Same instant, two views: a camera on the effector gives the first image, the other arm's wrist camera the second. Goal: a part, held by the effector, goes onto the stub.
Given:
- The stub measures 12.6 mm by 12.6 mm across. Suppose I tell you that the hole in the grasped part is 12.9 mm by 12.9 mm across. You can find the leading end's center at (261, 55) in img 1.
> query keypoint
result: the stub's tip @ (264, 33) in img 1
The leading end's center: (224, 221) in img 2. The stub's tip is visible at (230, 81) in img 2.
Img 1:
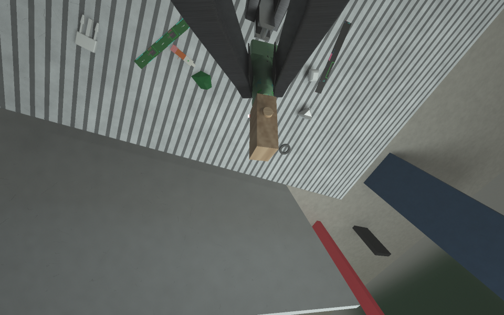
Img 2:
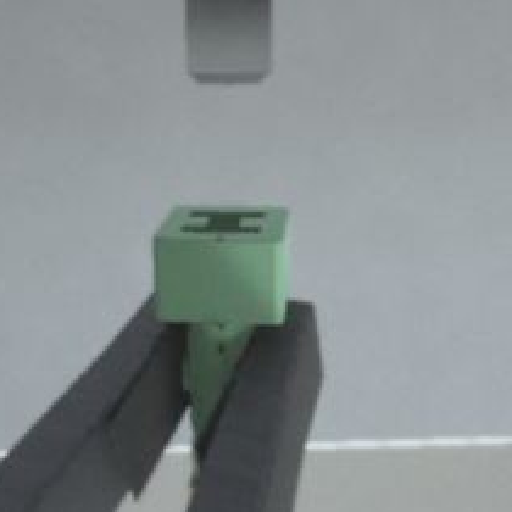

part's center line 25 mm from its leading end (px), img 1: (262, 81)
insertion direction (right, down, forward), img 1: [0.02, -0.92, 0.40]
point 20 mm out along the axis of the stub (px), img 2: (232, 205)
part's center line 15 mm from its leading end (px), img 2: (225, 306)
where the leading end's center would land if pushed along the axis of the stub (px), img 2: (221, 80)
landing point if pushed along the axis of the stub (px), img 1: (261, 35)

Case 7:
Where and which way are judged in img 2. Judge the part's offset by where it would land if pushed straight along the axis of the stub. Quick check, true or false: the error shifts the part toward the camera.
False

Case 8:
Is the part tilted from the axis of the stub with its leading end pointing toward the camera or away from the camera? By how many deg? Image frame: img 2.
0 deg

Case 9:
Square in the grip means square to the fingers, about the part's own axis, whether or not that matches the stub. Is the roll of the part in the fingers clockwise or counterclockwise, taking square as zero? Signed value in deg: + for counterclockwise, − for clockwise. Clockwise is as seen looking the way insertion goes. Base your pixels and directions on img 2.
-17

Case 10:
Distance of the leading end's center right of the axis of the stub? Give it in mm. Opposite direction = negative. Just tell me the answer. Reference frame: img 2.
-1.4

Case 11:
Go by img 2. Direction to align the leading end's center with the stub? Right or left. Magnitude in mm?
1.4 mm right

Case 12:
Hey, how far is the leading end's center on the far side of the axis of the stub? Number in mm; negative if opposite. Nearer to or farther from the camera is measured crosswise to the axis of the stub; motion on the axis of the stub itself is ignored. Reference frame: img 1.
0.8
